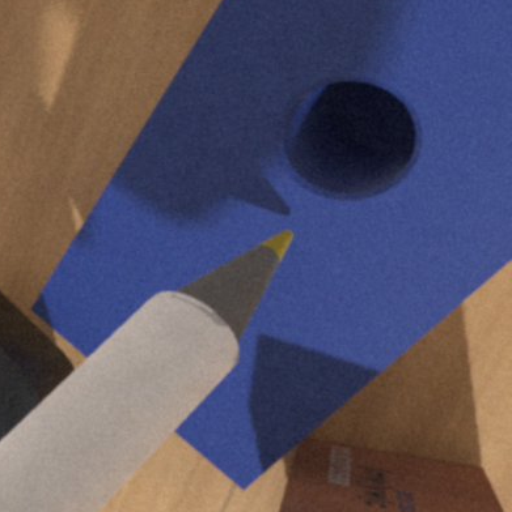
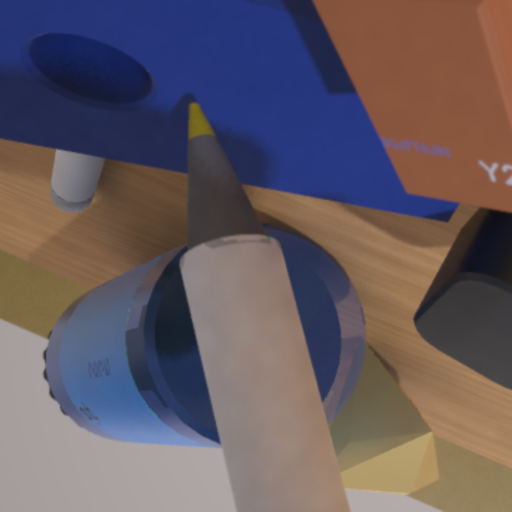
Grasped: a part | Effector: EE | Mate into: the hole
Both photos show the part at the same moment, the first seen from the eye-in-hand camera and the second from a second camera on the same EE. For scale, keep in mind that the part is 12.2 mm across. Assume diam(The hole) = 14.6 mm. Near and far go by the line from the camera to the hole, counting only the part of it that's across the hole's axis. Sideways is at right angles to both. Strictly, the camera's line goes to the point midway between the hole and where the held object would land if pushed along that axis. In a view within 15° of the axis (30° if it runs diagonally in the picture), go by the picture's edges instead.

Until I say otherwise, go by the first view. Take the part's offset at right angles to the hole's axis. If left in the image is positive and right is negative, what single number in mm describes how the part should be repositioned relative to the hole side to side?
-2.4 mm
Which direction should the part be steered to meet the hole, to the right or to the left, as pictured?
It should be steered to the right.
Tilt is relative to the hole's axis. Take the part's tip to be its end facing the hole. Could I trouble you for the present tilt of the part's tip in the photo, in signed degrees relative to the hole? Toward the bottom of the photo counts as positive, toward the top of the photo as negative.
-19°
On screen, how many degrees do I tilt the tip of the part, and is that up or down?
19°, down
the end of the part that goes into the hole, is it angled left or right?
right
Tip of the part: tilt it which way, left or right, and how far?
8° to the left
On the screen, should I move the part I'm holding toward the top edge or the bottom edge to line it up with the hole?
top
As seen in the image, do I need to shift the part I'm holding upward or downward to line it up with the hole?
upward
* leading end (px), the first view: (288, 233)
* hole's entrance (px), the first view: (344, 139)
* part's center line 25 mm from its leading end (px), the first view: (176, 346)
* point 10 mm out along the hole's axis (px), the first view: (319, 160)
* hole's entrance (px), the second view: (91, 74)
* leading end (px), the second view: (194, 105)
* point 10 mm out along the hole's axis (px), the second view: (73, 139)
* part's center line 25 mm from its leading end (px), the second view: (236, 276)
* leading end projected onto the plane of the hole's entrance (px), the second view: (197, 88)
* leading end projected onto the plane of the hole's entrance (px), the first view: (295, 226)
